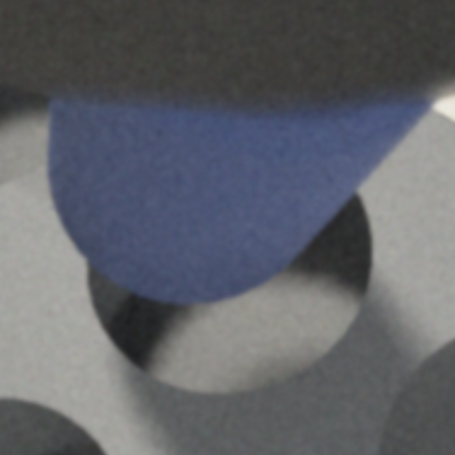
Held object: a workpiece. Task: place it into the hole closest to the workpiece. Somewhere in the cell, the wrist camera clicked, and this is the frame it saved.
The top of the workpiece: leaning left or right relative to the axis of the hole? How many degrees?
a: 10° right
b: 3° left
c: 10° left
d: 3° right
a
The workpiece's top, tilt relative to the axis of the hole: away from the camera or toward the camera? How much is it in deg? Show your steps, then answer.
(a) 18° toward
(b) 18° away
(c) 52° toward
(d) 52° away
Leading end at [187, 166]
20 mm back along its center line: [209, 115]
If it were straight, that would be at [154, 69]
The difference has a component of 53.3 px toward the camera
At about 8.79 px/mm, that's 53.3 / 8.79 = 6.1 mm
Its top leans asin(6.1 / 20) = 18° that way, so its leading end points away from the camera
Answer: a
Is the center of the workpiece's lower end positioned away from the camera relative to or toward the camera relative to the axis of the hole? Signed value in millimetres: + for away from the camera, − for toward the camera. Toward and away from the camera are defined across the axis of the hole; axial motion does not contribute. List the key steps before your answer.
Leading end at [187, 166], hole at [228, 252]
Gap along the axis ≈ 19.1 mm
Pushed straight in, it lands at [213, 241]
Its miss has a component of 14.7 px away from the camera
Scale that way ≈ 7.67 px/mm
Offset = 14.7 / 7.67 = 1.9 mm
Answer: 1.9
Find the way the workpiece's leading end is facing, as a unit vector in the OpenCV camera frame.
[-0.14, 0.35, 0.93]
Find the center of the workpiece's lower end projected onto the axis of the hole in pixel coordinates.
[203, 177]
